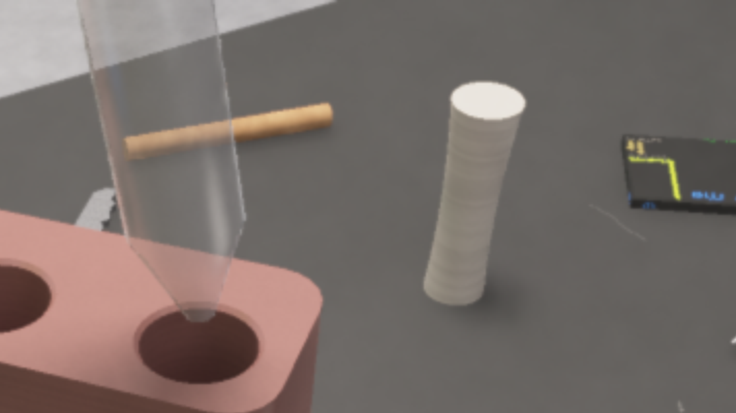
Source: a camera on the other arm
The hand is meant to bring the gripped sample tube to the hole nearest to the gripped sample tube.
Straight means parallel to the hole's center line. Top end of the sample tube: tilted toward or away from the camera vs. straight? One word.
away
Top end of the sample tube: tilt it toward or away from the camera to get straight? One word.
toward
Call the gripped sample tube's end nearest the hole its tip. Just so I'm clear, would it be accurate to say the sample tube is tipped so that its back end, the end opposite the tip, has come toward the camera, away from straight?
No
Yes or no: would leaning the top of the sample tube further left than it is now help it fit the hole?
no
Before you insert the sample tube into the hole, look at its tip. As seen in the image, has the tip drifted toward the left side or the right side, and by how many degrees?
The right side, 9 degrees
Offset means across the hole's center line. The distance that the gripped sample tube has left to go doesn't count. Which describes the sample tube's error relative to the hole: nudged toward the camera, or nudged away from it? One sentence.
It's nudged away from the camera.
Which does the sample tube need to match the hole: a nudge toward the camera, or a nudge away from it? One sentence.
It needs a nudge toward the camera.
